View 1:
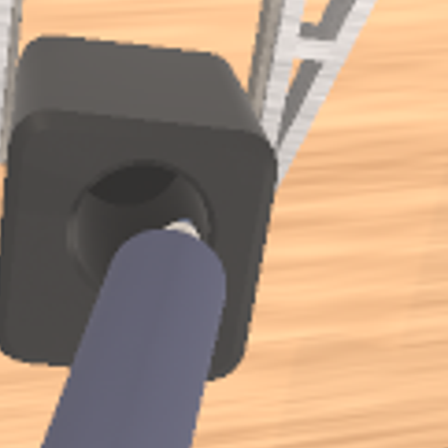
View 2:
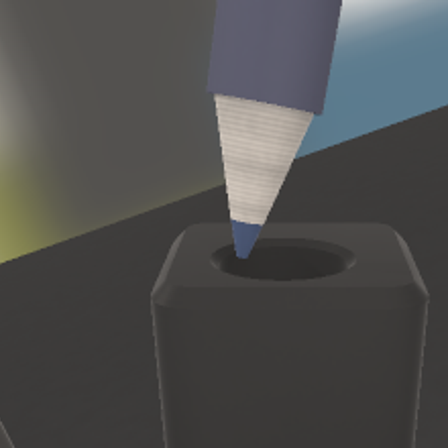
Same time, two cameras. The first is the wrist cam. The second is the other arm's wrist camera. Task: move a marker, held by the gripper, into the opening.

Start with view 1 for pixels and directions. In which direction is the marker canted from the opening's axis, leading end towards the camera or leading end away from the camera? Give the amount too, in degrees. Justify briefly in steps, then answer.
Leading end at (185, 223)
30 mm back along its center line: (149, 339)
If it were straight, that would be at (207, 309)
The difference has a component of 19.6 px away from the camera
At about 9.14 px/mm, that's 19.6 / 9.14 = 2.1 mm
Its rear end leans asin(2.1 / 30) = 4° that way, so its leading end points towards the camera
So: 4° towards

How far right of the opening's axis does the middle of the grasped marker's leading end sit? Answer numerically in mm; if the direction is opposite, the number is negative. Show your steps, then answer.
Leading end at (185, 223), opening at (141, 234)
Gap along the axis ≈ 0.7 mm
Pushed straight in, it lands at (184, 221)
Its miss has a component of 45.4 px right
Scale that way ≈ 8.35 px/mm
Offset = 45.4 / 8.35 = 5.4 mm
So: 5.4

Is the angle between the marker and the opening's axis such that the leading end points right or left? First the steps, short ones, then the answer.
Leading end at (185, 223)
30 mm back along its center line: (149, 339)
If it were straight, that would be at (207, 309)
The difference has a component of 62.5 px left
At about 9.78 px/mm, that's 62.5 / 9.78 = 6.4 mm
Its rear end leans asin(6.4 / 30) = 12° that way, so its leading end points right
So: Right
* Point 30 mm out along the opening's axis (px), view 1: (155, 322)
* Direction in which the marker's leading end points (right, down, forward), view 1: [0.20, -0.58, 0.79]
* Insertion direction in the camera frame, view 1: [0.01, -0.49, 0.87]
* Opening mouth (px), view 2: (283, 257)
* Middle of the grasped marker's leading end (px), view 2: (241, 257)
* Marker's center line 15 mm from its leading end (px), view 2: (261, 122)
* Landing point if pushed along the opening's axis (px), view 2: (242, 262)

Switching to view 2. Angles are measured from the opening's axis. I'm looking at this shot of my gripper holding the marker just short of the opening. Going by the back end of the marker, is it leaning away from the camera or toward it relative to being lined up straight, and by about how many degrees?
Away from the camera, 8°

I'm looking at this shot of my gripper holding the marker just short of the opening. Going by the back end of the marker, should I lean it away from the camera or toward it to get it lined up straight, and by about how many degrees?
Toward the camera, 8°

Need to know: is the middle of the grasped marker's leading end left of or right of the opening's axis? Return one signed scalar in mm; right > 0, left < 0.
-5.1
